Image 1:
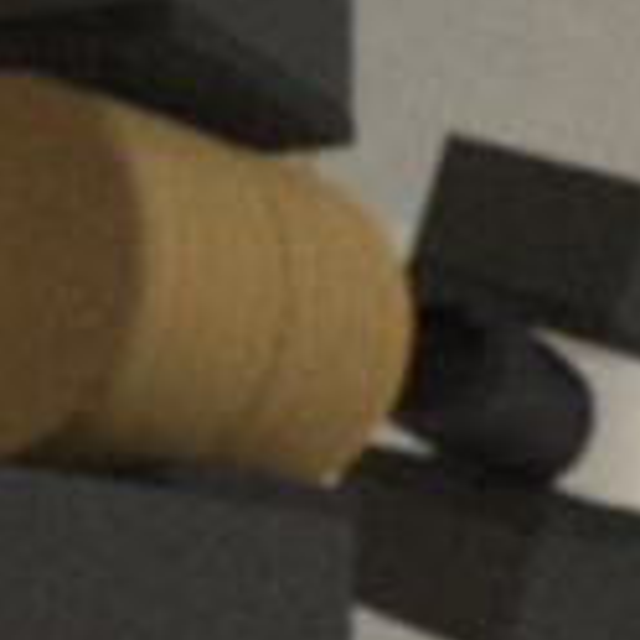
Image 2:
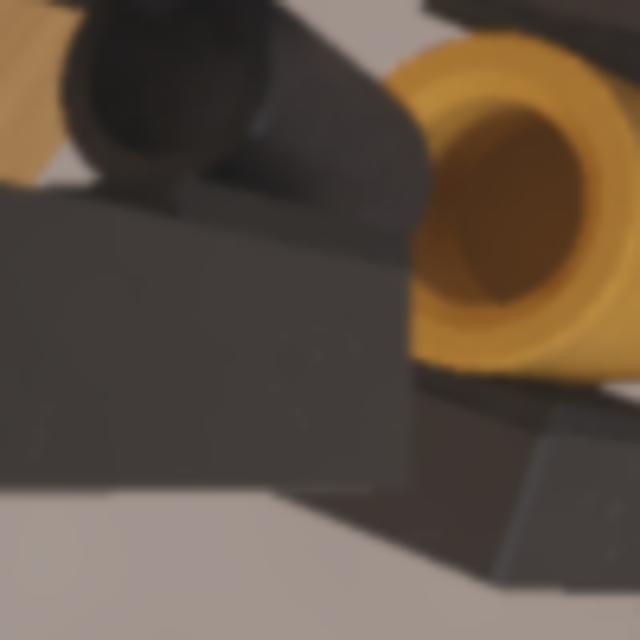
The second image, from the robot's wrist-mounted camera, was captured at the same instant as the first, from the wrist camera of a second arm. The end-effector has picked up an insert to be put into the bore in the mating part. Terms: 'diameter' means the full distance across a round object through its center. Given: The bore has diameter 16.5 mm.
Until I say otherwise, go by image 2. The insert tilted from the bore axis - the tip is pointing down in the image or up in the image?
down
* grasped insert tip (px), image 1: [433, 356]
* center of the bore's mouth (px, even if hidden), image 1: [267, 336]
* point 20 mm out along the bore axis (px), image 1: [380, 363]
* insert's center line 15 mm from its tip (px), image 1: [492, 397]
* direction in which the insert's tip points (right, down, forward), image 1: [-0.49, -0.15, -0.86]
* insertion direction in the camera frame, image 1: [-0.54, 0.00, -0.84]
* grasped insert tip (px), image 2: [328, 182]
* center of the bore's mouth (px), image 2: [477, 200]
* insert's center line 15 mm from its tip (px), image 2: [236, 119]
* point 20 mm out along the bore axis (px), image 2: [380, 172]
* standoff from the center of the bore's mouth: 29.5 mm
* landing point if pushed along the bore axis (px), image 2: [477, 223]
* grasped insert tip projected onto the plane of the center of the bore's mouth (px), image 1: [274, 314]
